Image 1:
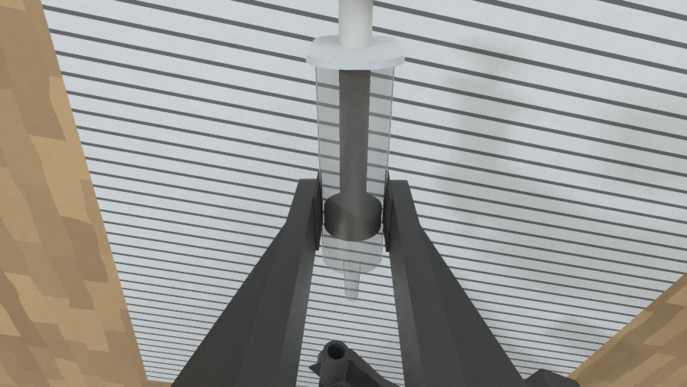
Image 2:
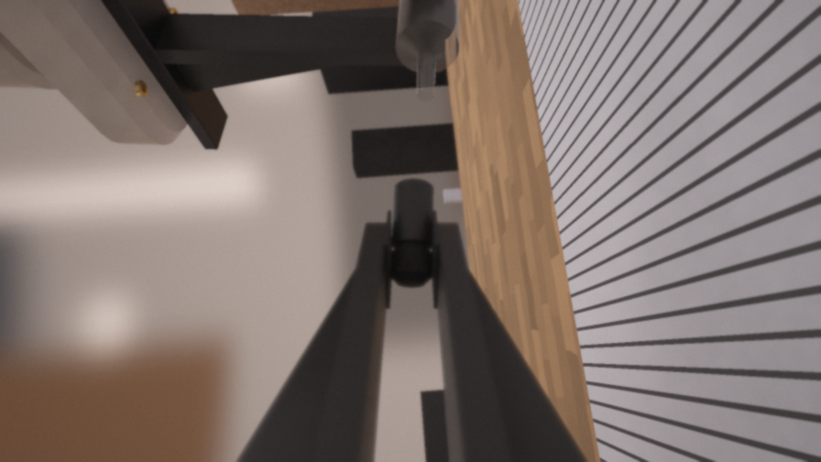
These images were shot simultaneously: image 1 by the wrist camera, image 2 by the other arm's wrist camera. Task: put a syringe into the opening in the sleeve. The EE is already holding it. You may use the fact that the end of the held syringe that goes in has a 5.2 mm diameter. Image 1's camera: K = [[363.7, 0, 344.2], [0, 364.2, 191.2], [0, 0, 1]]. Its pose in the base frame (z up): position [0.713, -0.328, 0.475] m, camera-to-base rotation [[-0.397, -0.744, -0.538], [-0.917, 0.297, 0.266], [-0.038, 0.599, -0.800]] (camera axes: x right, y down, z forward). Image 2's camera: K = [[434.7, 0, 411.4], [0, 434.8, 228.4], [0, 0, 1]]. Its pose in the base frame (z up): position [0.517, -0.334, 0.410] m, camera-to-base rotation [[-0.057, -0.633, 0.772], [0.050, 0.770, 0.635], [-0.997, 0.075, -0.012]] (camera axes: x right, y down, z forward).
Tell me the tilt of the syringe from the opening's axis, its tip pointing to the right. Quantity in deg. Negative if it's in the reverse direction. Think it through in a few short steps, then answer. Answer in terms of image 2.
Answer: Tip at [425, 95]
30 mm back along its center line: [428, 17]
If it were straight, that would be at [427, 8]
The difference has a component of 0.9 px to the right
At about 3.5 px/mm, that's 0.9 / 3.5 = 0.3 mm
Its back end leans asin(0.3 / 30) = 1° that way, so its tip points to the left
Answer: -1
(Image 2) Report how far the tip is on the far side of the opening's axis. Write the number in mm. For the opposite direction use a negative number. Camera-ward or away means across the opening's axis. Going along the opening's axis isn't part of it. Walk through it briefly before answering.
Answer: Image 2: tip at [425, 95], opening at [414, 186]
Image 1: tip at [351, 296], opening at [336, 351]
Let g be the gap along the axis, d the offset away from image 2's camera, and s the offset to the right in image 2
s ≈ 2.1 mm
In image 2 it looks 23.5 mm out along the axis: 0.89 g - 0.45 d + 0.01 s = 23.5
In image 1 it looks 2.3 mm across the axis (right is positive): -1.0 d - 0.1 s = 2.3
Solving: g = 25.1 mm, d = -2.5 mm
Answer: -2.5
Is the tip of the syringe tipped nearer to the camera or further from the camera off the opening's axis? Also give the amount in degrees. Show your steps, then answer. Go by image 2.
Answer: Tip at [425, 95]
30 mm back along its center line: [428, 17]
If it were straight, that would be at [427, 8]
The difference has a component of 9.0 px further from the camera
At about 2.89 px/mm, that's 9.0 / 2.89 = 3.1 mm
Its back end leans asin(3.1 / 30) = 6° that way, so its tip points nearer to the camera
Answer: 6° nearer
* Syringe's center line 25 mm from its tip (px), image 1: [352, 232]
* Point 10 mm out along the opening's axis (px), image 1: [339, 332]
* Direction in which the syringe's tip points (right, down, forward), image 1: [0.00, 0.86, 0.50]
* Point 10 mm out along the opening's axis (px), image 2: [415, 151]
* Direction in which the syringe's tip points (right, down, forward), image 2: [-0.04, 0.89, -0.46]
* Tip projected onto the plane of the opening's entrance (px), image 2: [423, 182]
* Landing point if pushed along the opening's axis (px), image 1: [343, 346]
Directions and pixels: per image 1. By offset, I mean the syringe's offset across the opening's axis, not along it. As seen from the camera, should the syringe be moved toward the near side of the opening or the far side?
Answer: near
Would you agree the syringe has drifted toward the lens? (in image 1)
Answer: No
